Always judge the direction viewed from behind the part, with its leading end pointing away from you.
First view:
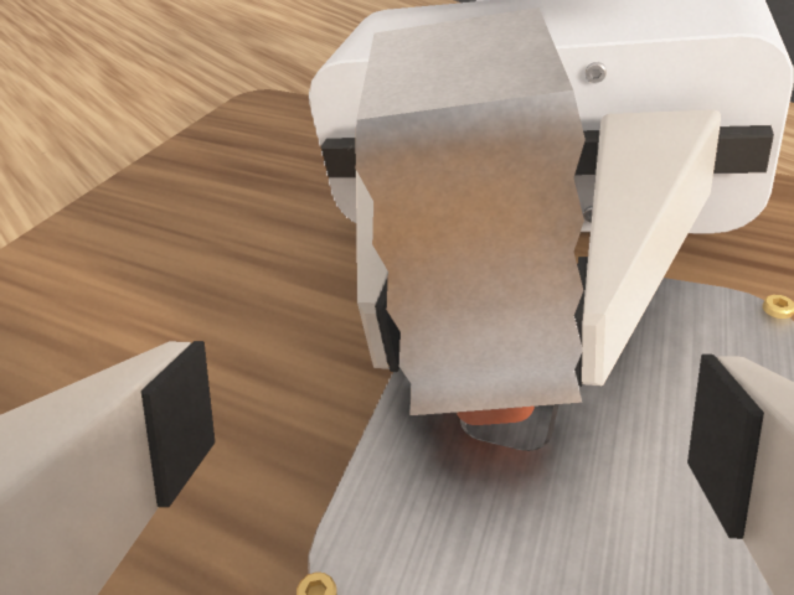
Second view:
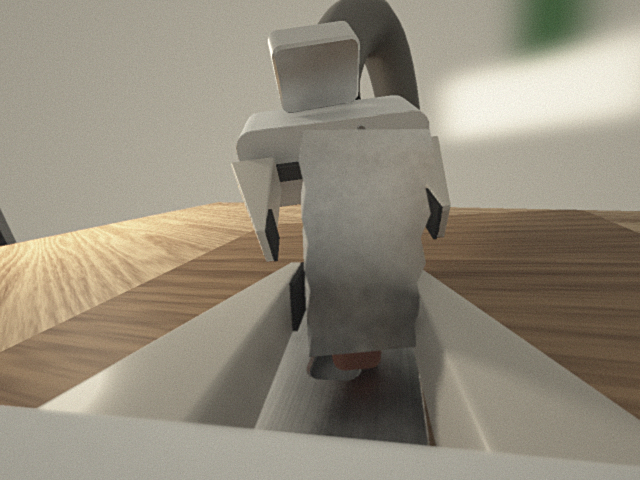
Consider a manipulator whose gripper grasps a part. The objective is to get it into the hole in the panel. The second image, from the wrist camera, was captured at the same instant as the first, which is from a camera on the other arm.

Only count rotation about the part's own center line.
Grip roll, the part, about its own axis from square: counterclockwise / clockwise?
Counterclockwise
